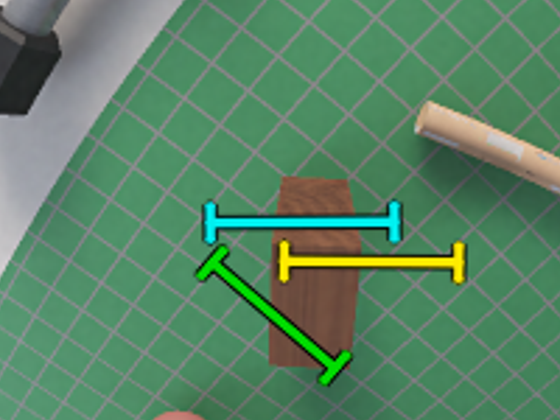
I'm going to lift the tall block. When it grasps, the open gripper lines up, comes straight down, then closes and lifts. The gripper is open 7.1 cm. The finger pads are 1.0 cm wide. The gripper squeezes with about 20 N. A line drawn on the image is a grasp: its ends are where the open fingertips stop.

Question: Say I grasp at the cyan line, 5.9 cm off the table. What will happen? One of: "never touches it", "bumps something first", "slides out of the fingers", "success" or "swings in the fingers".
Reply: success
